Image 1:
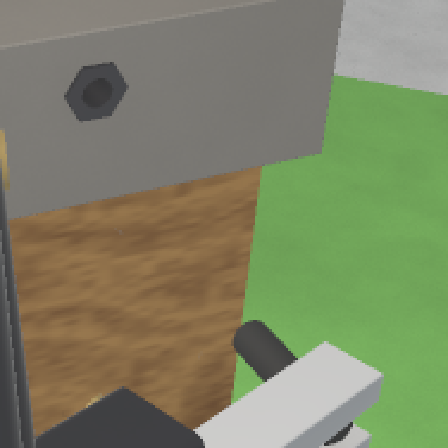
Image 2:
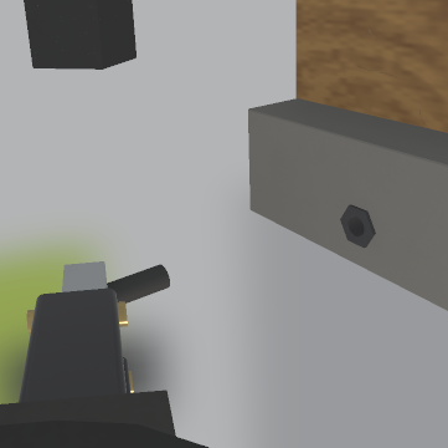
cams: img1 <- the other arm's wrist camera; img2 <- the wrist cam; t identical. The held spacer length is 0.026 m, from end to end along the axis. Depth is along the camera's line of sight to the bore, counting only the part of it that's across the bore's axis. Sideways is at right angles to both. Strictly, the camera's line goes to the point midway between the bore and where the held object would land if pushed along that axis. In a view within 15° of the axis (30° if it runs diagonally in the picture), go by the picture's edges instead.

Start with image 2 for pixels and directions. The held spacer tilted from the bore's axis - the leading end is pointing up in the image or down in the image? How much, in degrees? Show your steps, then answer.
Leading end at (163, 276)
10 mm back along its center line: (131, 287)
If it were straight, that would be at (131, 285)
The difference has a component of 2.1 px down in the image
At about 3.76 px/mm, that's 2.1 / 3.76 = 0.6 mm
Its back end leans asin(0.6 / 10) = 3° that way, so its leading end points up in the image
Final answer: 3° up
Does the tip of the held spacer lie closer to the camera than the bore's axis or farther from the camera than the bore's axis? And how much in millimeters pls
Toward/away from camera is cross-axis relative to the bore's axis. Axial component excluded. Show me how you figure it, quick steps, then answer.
Image 2: leading end at (163, 276), bore at (356, 226)
Image 1: leading end at (249, 336), bore at (97, 93)
Let g be the gap along the axis, d the offset away from image 2's camera, and s the offset downward in image 2
s ≈ -2.3 mm
In image 2 it looks 51.0 mm out along the axis: 0.77 g + 0.64 d = 51.0
In image 1 it looks -10.8 mm across the axis (right is positive): 0.99 d + 0.17 s = -10.8
Solving: g = 75.0 mm, d = -10.5 mm
Final answer: 10.5 mm closer
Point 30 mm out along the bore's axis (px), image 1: (166, 163)
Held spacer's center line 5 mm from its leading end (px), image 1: (264, 353)
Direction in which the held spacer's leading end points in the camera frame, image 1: [-0.34, -0.41, 0.85]
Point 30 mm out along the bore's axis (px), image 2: (280, 249)
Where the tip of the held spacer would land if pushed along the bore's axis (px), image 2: (375, 213)
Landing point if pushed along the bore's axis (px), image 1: (62, 130)
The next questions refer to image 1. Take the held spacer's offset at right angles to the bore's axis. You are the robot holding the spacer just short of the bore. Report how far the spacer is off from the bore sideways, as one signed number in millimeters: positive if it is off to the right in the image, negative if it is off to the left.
-10.8 mm
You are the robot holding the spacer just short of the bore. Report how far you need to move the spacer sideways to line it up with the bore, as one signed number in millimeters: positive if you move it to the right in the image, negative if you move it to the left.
+10.8 mm
